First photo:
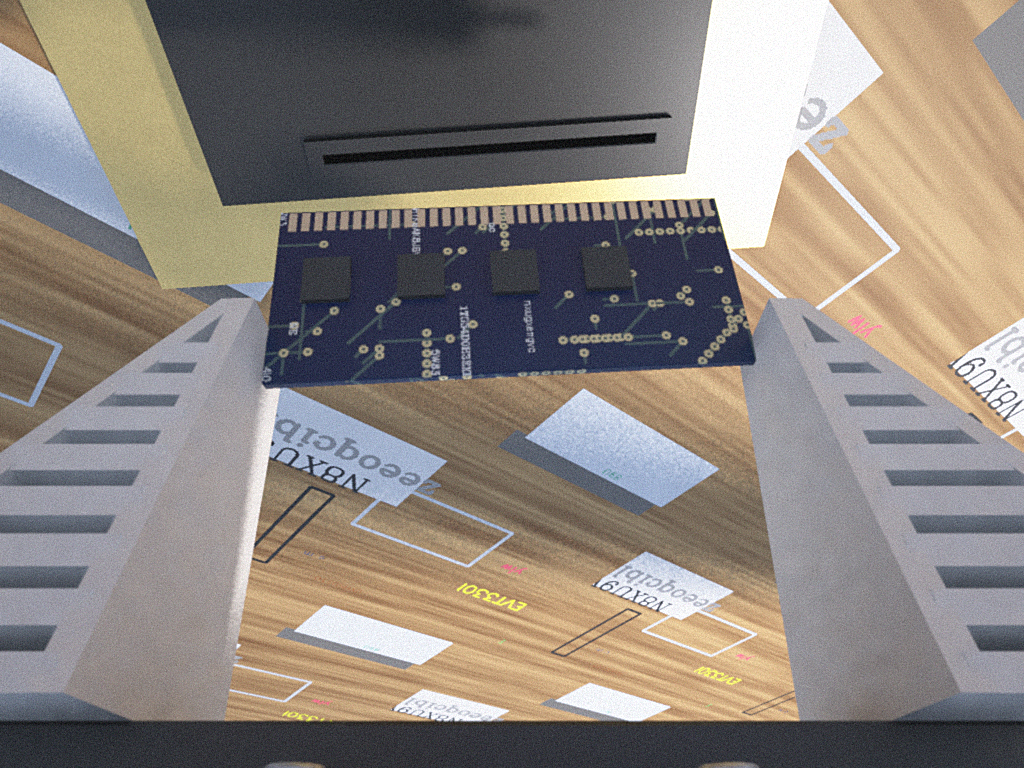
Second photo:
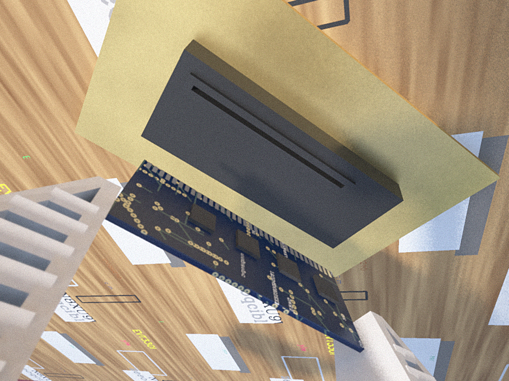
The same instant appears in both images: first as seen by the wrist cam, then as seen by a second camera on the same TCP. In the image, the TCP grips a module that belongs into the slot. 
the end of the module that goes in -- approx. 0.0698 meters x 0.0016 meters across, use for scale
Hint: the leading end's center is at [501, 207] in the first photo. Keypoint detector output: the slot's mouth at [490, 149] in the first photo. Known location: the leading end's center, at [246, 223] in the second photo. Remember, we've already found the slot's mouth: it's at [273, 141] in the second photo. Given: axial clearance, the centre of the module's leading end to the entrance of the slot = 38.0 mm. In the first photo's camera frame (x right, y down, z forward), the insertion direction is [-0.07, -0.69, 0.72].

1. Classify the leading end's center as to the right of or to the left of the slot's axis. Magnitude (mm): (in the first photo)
0.9 mm right

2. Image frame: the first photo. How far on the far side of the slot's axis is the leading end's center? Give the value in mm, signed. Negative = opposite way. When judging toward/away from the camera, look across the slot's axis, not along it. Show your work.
The first photo: leading end at [501, 207], slot at [490, 149]
The second photo: leading end at [246, 223], slot at [273, 141]
Let g be the gap along the axis, d the offset away from the first photo's camera, and s the offset to the right in the first photo
s ≈ 0.9 mm
In the first photo it looks 9.0 mm out along the axis: 0.41 g + 0.91 d - 0.01 s = 9.0
In the second photo it looks 25.7 mm out along the axis: 0.54 g - 0.77 d - 0.35 s = 25.7
Solving: g = 37.9 mm, d = -7.2 mm
Final answer: -7.2

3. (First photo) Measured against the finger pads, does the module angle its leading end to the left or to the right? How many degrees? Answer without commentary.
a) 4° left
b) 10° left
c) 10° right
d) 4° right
a

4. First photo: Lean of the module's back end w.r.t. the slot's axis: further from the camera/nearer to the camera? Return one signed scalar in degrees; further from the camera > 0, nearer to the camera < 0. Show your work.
If it were straight, the module would be seen about 29° from end-on
It's seen about 49° from end-on
Its back end leans 49 - 29 = 20° further from the camera, so its leading end points nearer to the camera
Final answer: 20

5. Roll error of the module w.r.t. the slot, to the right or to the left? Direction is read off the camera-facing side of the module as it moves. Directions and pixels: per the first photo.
right

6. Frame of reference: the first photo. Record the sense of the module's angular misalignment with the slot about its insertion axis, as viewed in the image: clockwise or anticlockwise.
clockwise
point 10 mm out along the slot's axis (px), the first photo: [492, 170]
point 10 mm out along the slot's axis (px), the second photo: [270, 156]
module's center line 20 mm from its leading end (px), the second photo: [249, 263]
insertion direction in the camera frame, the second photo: [0.14, -0.65, 0.75]
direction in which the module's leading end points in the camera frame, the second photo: [-0.06, -0.42, 0.90]
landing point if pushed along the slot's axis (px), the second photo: [261, 153]
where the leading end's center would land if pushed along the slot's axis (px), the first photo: [490, 114]
